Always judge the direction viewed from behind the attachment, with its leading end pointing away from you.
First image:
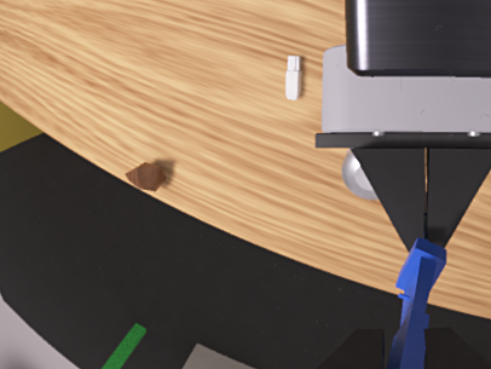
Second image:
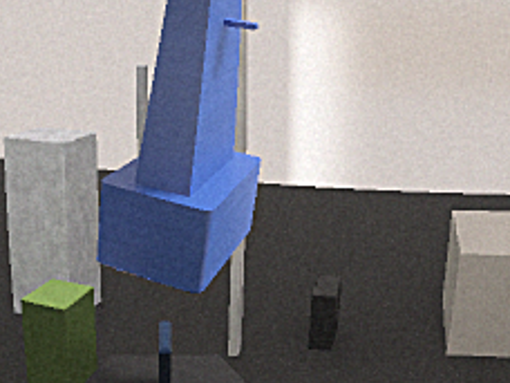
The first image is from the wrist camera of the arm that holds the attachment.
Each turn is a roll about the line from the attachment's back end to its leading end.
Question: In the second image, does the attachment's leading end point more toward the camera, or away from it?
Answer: away
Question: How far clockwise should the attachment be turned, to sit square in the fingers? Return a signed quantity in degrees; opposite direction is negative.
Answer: -24
